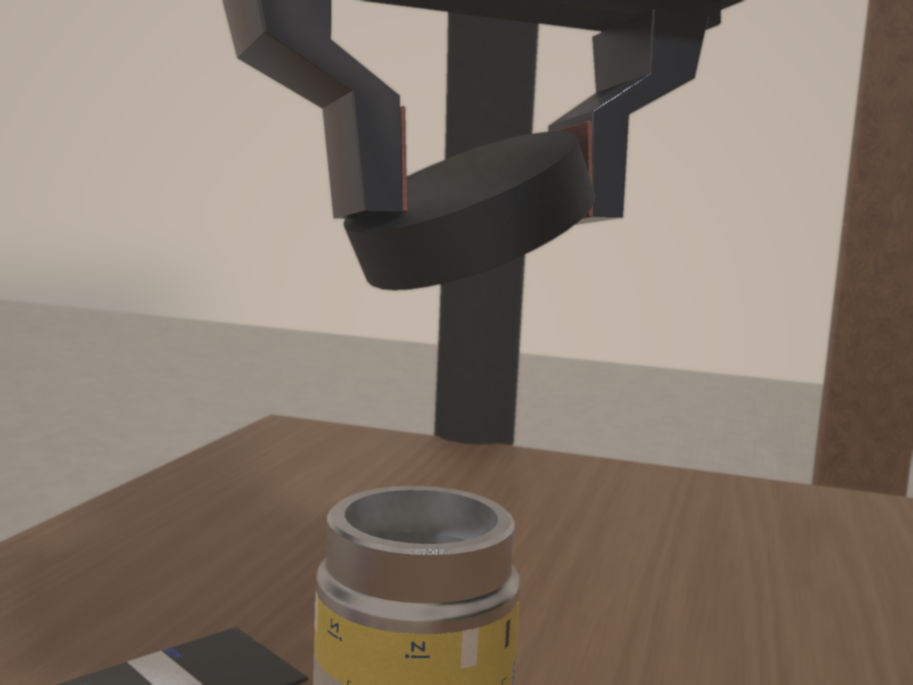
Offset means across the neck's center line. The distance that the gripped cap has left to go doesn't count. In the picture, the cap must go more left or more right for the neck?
More left
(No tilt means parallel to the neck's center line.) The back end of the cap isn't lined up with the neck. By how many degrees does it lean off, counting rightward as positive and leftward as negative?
-23°
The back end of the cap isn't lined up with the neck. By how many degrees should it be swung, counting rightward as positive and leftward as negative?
+23°
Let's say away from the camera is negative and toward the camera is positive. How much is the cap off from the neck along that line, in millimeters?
+21.0 mm
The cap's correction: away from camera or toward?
Away from the camera.
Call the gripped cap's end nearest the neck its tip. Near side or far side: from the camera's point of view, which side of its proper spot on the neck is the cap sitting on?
Near side
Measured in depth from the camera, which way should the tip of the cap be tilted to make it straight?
Toward the camera
